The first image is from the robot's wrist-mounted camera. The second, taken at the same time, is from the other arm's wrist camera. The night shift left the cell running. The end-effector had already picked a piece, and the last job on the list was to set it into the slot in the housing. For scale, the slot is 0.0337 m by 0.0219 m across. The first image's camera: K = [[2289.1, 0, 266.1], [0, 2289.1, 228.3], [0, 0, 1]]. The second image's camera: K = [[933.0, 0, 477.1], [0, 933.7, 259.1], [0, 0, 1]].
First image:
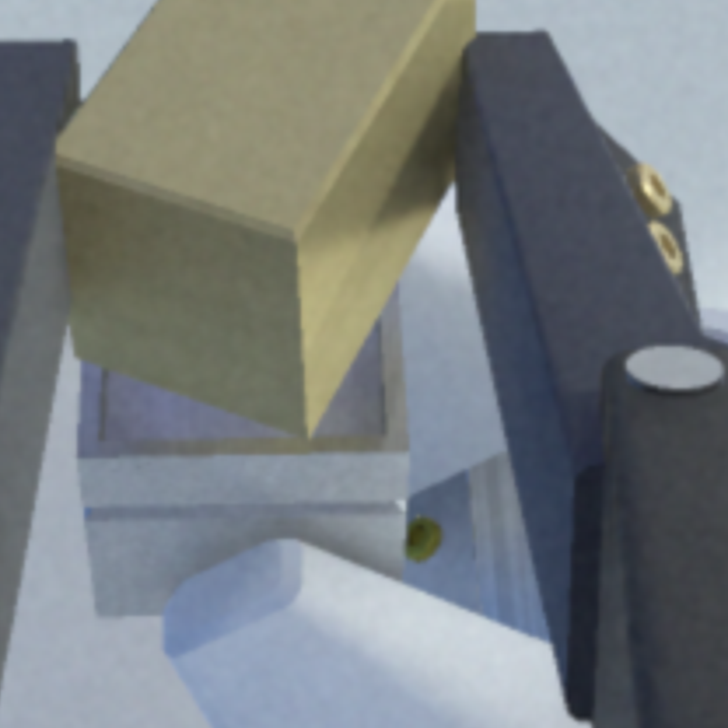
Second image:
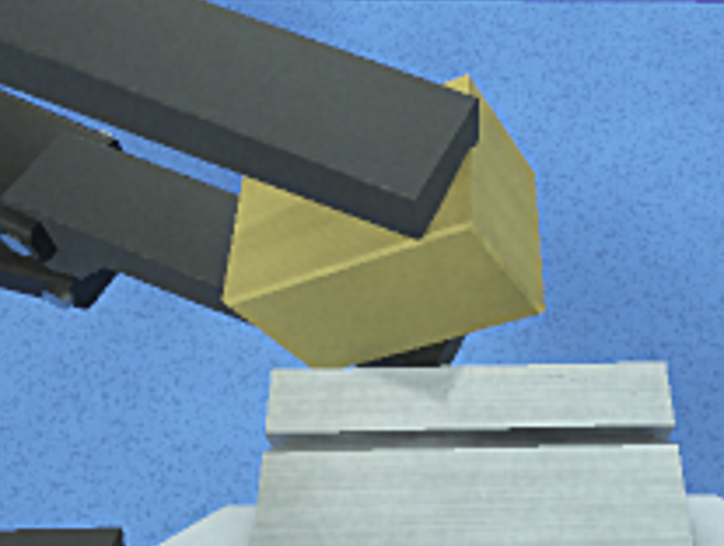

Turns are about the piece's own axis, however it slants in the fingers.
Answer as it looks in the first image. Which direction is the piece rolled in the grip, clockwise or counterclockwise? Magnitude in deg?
26.1 deg clockwise

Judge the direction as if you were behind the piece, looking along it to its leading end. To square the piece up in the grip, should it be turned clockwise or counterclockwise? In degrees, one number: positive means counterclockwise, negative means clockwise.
26.1

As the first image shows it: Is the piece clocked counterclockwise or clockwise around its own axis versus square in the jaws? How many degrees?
26.1 deg clockwise
